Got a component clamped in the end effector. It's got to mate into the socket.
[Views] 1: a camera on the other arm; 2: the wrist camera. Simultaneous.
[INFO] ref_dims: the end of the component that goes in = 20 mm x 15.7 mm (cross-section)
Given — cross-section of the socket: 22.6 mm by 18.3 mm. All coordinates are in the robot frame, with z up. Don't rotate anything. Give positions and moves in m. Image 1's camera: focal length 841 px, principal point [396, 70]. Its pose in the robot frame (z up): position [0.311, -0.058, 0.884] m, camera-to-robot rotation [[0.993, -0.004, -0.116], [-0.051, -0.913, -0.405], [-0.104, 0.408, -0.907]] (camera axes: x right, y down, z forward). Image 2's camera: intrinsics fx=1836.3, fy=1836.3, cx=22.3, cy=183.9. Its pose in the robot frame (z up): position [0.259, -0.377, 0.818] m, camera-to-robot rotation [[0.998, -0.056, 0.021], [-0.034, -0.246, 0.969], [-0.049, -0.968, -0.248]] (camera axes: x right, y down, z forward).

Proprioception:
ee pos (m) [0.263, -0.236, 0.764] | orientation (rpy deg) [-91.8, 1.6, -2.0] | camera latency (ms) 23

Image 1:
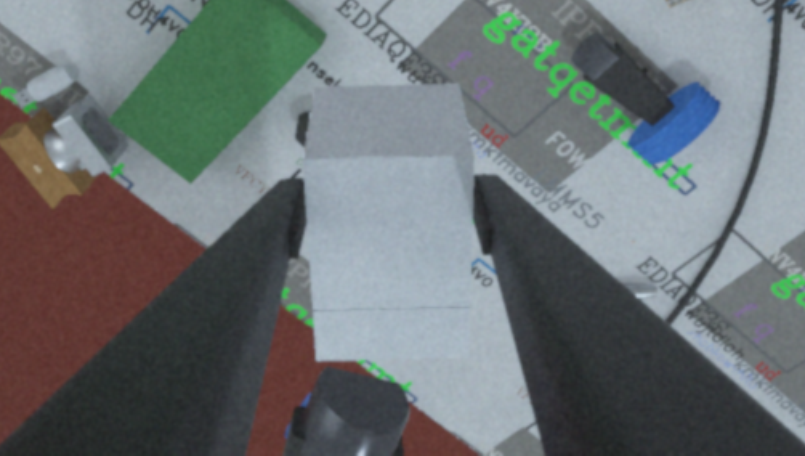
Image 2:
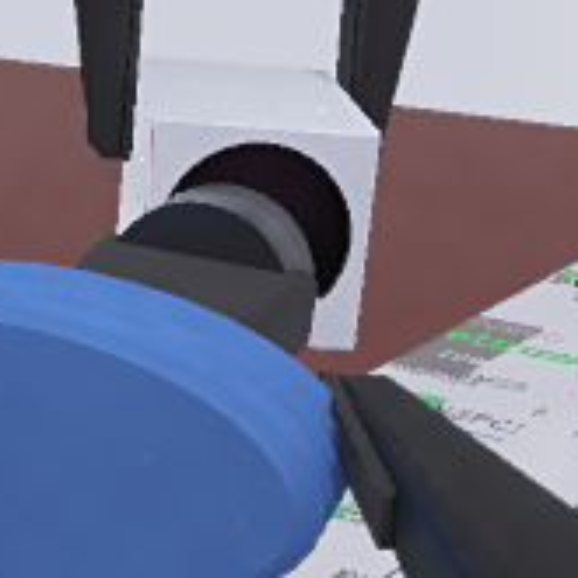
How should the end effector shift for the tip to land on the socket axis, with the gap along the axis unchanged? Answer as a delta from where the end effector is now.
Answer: [0.006, 0.000, -0.002]
